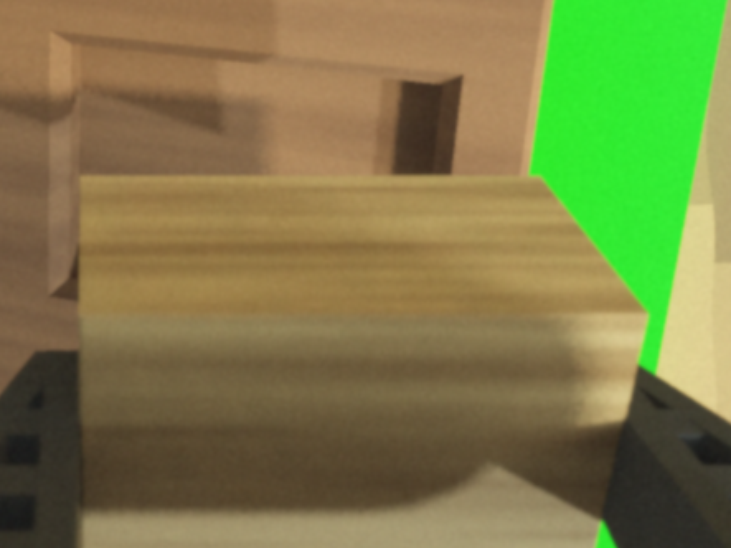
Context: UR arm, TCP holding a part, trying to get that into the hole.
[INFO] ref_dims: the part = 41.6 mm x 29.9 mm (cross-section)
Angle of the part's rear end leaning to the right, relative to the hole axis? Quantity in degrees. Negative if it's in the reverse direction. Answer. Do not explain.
20
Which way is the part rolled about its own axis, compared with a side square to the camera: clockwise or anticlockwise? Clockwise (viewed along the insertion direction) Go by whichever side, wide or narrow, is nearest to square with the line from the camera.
Clockwise
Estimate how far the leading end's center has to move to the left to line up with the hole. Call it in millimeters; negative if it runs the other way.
10.5
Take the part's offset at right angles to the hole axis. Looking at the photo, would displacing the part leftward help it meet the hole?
Yes
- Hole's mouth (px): [236, 195]
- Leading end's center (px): [297, 312]
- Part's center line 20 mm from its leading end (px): [341, 459]
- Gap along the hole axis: 23.7 mm
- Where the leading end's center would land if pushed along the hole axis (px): [328, 215]
